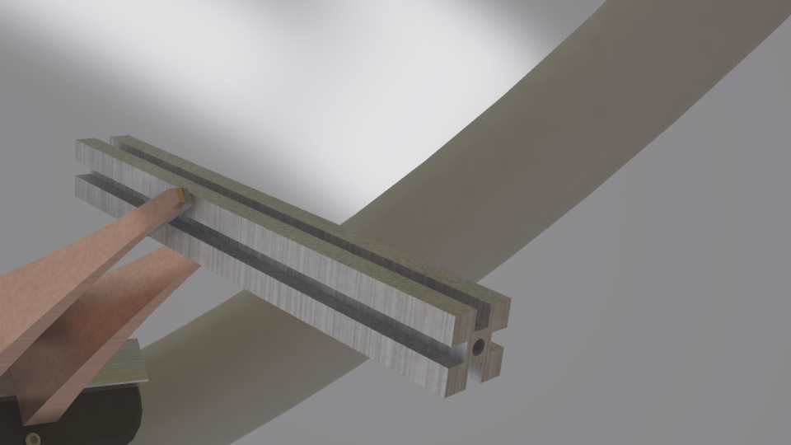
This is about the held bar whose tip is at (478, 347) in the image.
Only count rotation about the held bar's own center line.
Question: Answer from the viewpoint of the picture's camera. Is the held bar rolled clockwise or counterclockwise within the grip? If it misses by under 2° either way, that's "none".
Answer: counterclockwise

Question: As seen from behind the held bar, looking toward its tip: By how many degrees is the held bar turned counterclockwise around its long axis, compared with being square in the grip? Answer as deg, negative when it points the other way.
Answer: -13
